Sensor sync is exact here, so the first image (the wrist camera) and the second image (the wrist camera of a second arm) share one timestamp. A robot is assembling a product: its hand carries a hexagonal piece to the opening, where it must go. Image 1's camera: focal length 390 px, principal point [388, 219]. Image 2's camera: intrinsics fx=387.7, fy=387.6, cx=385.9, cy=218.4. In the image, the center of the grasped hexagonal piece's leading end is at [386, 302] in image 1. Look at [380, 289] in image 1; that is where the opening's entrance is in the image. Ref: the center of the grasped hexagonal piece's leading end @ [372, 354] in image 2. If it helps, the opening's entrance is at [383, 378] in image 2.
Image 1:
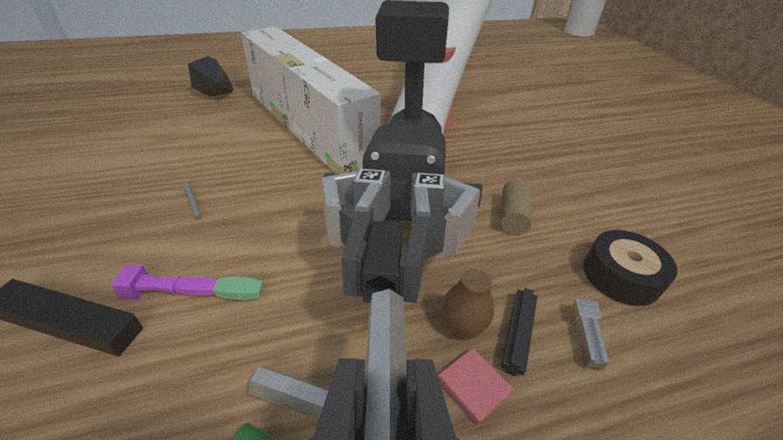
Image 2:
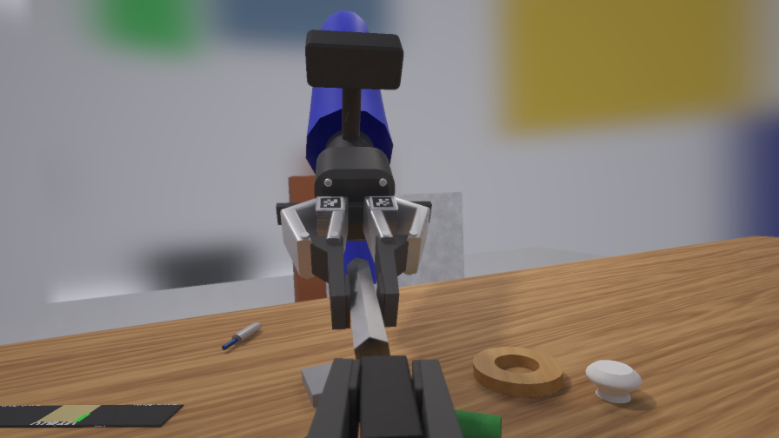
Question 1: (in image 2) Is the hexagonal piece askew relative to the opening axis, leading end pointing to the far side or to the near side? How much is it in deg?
0°

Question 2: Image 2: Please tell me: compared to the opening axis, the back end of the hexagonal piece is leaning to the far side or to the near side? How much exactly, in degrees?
0°

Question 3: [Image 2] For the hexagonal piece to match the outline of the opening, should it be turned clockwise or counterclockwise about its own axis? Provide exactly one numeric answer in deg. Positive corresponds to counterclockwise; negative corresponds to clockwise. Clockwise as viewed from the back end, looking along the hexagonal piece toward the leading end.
+10

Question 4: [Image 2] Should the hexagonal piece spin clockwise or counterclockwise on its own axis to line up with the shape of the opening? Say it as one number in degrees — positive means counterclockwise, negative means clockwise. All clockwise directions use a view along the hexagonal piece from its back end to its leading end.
+10

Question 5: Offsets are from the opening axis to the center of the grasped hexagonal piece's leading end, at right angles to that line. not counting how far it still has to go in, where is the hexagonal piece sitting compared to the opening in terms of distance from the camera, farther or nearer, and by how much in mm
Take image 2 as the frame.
nearer, 3 mm

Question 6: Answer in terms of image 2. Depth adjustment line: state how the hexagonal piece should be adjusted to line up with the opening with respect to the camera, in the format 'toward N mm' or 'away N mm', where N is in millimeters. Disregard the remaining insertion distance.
away 3 mm

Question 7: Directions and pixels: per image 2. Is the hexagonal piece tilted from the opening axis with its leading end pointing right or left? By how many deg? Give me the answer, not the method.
right, 3°
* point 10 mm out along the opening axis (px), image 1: [378, 305]
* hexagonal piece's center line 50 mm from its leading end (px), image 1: [385, 422]
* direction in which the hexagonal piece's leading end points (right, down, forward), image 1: [0.00, -0.54, 0.84]
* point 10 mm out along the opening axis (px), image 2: [381, 361]
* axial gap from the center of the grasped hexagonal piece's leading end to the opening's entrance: 10 mm
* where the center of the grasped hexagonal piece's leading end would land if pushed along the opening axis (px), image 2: [373, 371]
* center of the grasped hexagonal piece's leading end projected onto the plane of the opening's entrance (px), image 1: [387, 284]

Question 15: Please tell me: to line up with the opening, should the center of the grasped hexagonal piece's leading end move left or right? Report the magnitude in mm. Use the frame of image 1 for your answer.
left, 3 mm

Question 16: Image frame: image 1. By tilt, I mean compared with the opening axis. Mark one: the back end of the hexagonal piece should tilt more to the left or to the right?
left
